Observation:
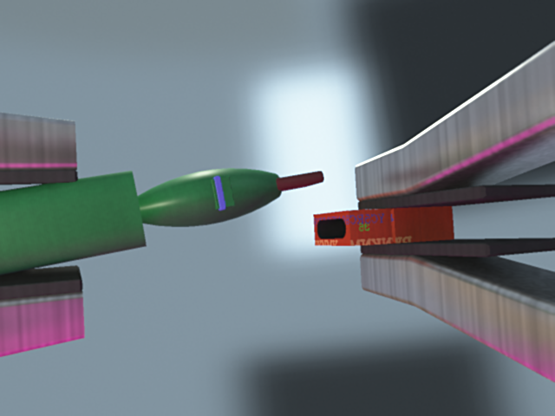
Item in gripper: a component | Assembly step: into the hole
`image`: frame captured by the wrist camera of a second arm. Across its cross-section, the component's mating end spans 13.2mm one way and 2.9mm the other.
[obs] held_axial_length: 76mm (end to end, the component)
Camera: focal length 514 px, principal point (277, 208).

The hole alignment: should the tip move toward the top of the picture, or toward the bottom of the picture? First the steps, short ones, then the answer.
Tip at (314, 178), hole at (330, 229)
Gap along the axis ≈ 3.0 mm
Pushed straight in, it lands at (325, 178)
Its miss has a component of 50.4 px toward the top of the picture
Scale that way ≈ 4.19 px/mm
Offset = 50.4 / 4.19 = 12.0 mm
Answer: Down

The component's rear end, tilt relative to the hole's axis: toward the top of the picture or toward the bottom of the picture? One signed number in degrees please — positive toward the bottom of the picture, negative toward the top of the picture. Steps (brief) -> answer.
Tip at (314, 178)
50 mm back along its center line: (94, 217)
If it were straight, that would be at (90, 181)
The difference has a component of 35.8 px toward the bottom of the picture
At about 4.85 px/mm, that's 35.8 / 4.85 = 7.4 mm
Its rear end leans asin(7.4 / 50) = 9° that way, so its tip points toward the top of the picture
Answer: 9

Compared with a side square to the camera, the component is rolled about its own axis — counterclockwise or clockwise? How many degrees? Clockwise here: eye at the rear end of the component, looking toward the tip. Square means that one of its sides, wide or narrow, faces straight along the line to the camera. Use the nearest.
Counterclockwise, 3 deg

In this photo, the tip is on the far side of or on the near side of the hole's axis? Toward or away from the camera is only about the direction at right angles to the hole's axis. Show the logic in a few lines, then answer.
Tip at (314, 178), hole at (330, 229)
Gap along the axis ≈ 3.0 mm
Pushed straight in, it lands at (325, 178)
Its miss has a component of 3.3 px to the far side
Scale that way ≈ 1.92 px/mm
Offset = 3.3 / 1.92 = 1.7 mm
Answer: Far side

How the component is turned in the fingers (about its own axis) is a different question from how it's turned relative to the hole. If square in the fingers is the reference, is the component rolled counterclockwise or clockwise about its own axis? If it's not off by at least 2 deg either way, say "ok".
Counterclockwise

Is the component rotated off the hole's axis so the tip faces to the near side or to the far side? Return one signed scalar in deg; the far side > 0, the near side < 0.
-5

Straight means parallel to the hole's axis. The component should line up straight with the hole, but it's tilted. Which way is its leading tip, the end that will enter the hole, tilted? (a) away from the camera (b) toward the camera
b

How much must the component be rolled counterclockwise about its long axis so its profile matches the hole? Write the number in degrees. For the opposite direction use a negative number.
0

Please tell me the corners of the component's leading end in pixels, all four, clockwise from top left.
(304, 176), (322, 170), (324, 181), (306, 186)

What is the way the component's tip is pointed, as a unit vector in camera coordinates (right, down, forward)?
[0.94, -0.18, 0.28]

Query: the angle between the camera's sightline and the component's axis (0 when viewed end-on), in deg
69 deg
